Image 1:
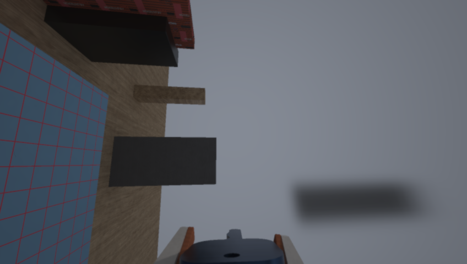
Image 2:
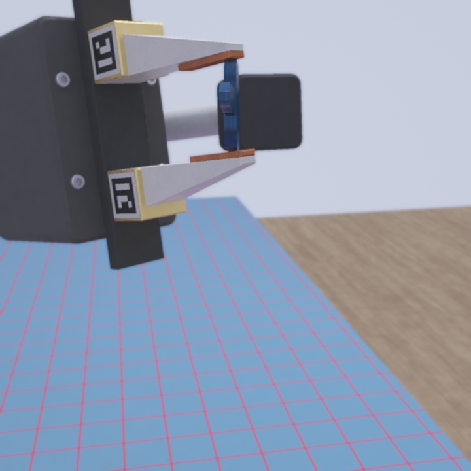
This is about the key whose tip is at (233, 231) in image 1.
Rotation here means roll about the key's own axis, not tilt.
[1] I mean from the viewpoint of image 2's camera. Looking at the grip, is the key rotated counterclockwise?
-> No
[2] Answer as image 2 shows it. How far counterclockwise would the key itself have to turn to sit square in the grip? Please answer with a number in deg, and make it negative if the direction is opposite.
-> 6
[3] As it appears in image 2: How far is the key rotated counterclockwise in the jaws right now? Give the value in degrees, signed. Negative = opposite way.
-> -6
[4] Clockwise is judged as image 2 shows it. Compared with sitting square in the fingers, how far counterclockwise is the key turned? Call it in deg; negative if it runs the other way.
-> -6
